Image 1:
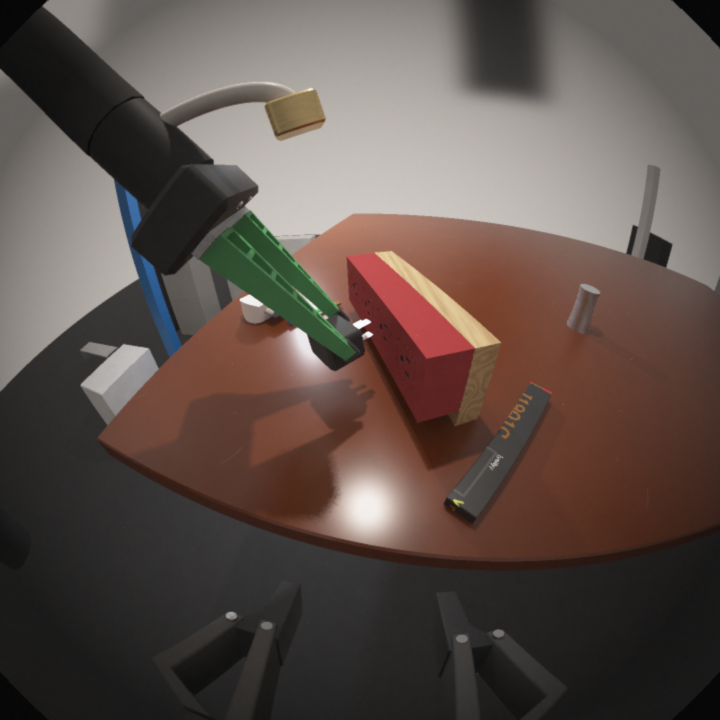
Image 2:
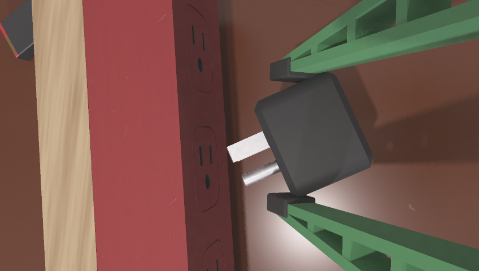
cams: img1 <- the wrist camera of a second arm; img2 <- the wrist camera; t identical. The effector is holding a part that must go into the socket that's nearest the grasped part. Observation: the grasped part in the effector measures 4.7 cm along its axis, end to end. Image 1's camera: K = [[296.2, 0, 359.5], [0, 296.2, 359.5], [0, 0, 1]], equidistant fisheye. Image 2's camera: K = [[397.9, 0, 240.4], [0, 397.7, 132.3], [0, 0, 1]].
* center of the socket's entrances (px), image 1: (383, 330)
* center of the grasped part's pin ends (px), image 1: (366, 325)
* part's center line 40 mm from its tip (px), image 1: (325, 347)
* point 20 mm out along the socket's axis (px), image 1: (360, 334)
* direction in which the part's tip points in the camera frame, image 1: [0.80, -0.47, 0.37]
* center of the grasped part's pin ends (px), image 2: (237, 166)
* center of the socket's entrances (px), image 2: (207, 167)
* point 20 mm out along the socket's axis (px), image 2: (254, 165)
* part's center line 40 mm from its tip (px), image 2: (333, 125)
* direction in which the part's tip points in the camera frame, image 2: [-0.91, 0.41, 0.09]
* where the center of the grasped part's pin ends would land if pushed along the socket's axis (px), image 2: (200, 168)
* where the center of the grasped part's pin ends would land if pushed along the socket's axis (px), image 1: (383, 322)
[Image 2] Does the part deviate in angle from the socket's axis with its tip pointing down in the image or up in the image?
down
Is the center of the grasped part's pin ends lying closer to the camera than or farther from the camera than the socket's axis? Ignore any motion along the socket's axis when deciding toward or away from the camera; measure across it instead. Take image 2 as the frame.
closer
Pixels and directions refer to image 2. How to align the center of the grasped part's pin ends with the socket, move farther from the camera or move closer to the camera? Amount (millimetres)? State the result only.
farther, 7.8 mm
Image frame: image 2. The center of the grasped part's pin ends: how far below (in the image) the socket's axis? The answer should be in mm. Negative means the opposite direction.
0.4
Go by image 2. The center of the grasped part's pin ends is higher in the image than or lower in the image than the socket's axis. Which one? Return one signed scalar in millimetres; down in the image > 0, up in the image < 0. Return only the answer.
0.4
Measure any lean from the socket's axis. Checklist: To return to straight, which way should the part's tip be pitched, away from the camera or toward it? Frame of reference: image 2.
The tip should be pitched 6.2° away from the camera.
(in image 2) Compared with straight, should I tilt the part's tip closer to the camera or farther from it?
Farther from the camera.
